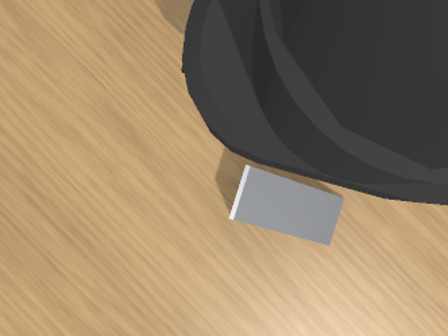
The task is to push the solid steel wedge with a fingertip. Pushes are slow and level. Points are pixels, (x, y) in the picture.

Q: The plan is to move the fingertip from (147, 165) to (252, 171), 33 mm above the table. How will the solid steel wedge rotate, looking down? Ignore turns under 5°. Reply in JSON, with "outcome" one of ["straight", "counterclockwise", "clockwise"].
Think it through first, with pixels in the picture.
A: In the picture, it goes mostly right.
The center of mass is at (274, 202).
The push's line passes above the center of mass.
Pushing right, above the center of mass, turns it clockwise.
Answer: {"outcome": "clockwise"}
